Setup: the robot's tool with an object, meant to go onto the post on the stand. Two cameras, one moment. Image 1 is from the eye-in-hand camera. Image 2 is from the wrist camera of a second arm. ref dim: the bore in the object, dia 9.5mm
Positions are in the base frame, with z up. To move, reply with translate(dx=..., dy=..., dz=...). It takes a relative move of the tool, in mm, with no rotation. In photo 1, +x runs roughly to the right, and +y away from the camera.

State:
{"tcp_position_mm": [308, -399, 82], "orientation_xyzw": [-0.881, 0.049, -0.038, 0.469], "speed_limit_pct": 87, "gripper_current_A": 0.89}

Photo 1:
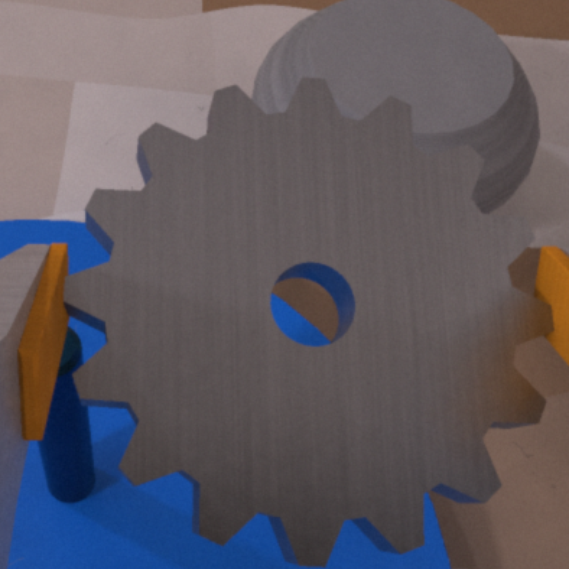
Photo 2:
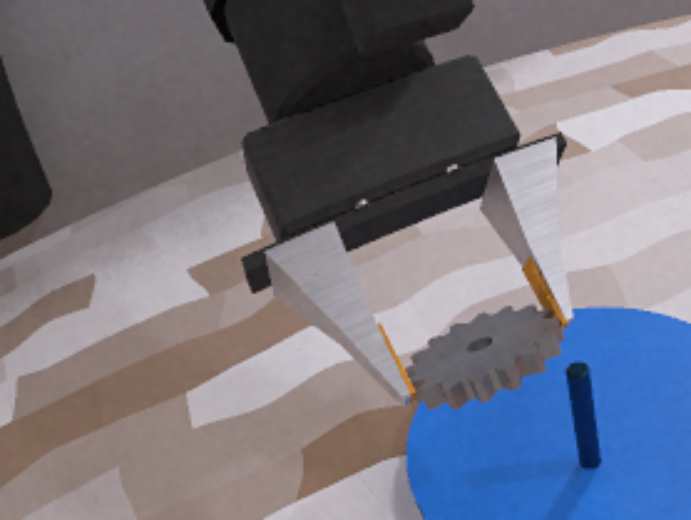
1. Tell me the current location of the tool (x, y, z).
[308, -399, 82]
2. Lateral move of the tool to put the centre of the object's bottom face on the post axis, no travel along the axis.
translate(dx=-30, dy=8, dz=0)
